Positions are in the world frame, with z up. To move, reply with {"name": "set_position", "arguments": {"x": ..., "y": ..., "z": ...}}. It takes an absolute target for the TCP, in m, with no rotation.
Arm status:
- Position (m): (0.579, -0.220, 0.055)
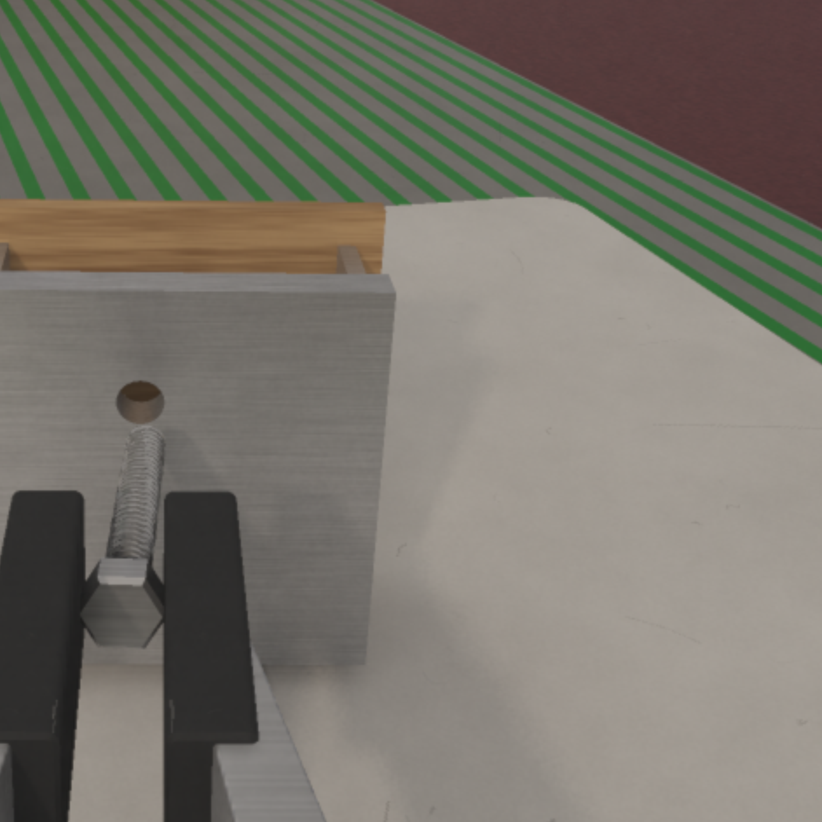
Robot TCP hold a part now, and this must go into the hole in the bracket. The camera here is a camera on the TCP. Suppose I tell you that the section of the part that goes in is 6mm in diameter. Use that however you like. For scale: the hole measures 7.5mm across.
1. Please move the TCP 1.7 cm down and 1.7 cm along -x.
{"name": "set_position", "arguments": {"x": 0.562, "y": -0.220, "z": 0.038}}
